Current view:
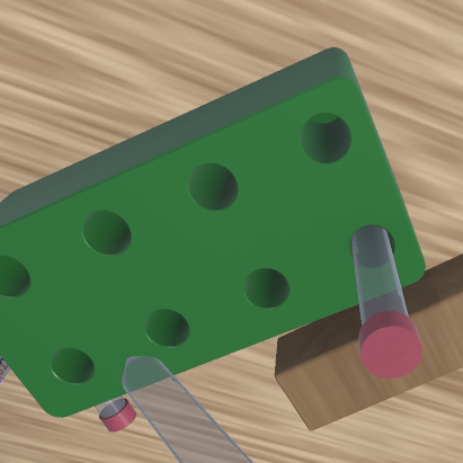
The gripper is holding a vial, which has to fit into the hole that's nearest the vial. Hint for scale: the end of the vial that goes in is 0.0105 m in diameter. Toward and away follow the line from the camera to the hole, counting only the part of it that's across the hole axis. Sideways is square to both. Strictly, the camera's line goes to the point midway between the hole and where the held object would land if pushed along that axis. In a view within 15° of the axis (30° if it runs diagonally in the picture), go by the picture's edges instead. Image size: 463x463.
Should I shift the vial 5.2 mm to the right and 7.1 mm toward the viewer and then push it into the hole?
No. That move goes the wrong way. Tilt the vial's back end 26 degrees to the left and 18 degrees away from the viewer, pivoting on its tip. Shift the vial 5.2 mm to the right and 7.1 mm away from the viewer. Then guide it straight in.
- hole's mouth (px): (166, 328)
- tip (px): (131, 361)
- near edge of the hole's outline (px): (173, 311)
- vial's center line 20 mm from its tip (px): (160, 396)
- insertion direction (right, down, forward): [-0.04, -0.50, 0.86]
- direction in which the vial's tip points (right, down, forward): [-0.55, -0.36, 0.75]
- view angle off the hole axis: 31 degrees
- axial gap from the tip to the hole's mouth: 31.8 mm
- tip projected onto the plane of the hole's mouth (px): (157, 302)
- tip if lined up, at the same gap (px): (143, 391)
